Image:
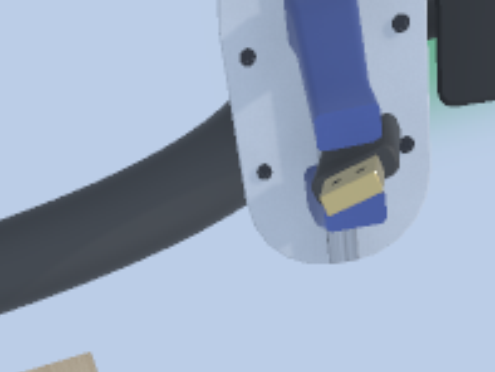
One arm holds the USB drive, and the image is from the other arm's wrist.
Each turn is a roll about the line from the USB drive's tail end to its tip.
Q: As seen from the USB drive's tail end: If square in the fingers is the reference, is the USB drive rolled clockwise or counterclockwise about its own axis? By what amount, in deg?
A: clockwise, 18 degrees

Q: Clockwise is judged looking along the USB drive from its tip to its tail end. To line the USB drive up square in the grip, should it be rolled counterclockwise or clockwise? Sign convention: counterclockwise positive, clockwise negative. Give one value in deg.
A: -18
